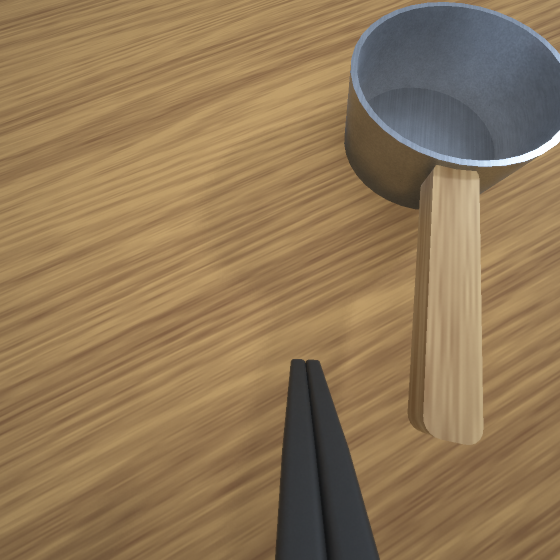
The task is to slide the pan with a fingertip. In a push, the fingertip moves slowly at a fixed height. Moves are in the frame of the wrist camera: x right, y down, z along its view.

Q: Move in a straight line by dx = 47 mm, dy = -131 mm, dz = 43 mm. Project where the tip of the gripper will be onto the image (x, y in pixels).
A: (385, 101)

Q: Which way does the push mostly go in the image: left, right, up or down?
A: up

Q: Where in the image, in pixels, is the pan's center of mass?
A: (432, 133)

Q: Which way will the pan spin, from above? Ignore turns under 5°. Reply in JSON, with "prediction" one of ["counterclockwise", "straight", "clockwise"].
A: {"prediction": "clockwise"}
